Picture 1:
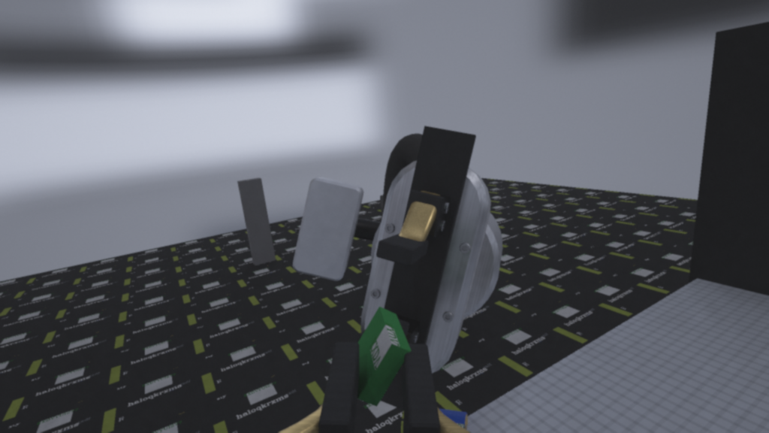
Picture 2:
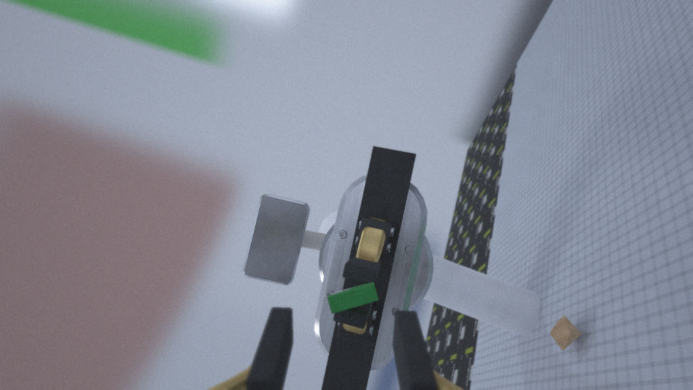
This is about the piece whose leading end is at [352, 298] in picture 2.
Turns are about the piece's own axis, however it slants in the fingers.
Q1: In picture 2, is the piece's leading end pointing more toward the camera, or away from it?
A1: toward
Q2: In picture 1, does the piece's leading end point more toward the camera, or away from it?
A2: away
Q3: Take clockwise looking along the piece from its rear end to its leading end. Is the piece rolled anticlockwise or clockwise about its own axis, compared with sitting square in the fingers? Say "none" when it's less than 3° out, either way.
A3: clockwise
